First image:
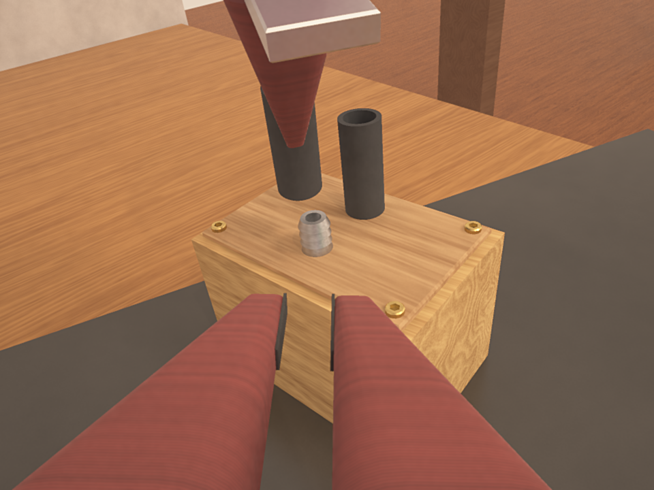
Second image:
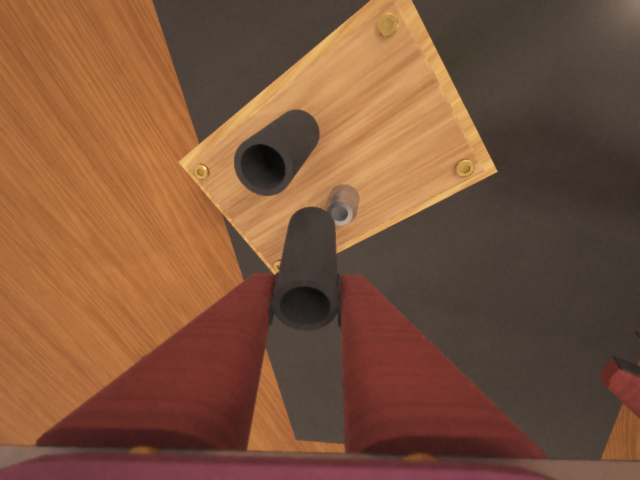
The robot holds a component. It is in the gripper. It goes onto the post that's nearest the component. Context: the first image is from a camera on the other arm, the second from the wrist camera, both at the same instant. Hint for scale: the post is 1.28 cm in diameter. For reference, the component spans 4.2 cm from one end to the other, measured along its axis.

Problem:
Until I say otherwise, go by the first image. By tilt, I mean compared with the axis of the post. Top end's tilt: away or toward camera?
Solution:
toward

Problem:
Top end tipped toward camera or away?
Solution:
toward

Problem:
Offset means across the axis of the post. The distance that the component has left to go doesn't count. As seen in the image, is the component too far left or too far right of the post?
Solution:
Too far left

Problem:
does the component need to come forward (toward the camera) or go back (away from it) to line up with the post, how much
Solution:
forward, 8.5 mm

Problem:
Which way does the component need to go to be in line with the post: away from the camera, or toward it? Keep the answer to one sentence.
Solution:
It needs to go toward the camera.

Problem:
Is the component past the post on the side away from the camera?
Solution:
Yes
